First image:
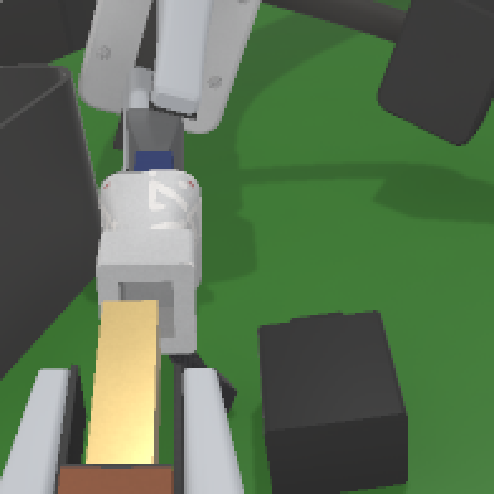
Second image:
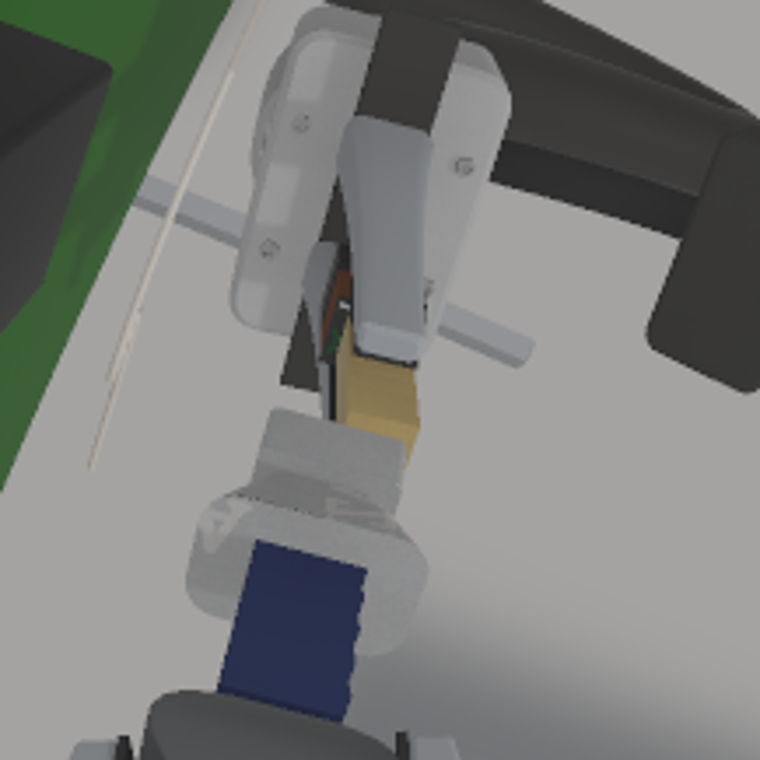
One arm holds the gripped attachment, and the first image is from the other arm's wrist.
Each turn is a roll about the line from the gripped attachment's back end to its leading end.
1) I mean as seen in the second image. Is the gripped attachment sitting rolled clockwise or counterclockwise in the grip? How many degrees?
16° clockwise
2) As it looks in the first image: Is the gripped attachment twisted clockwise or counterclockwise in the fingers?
Counterclockwise
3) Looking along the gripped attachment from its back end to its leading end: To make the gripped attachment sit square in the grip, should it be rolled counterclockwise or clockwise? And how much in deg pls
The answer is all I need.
16° counterclockwise
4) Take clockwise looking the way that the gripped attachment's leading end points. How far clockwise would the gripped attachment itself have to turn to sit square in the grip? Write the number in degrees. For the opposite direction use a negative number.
-16
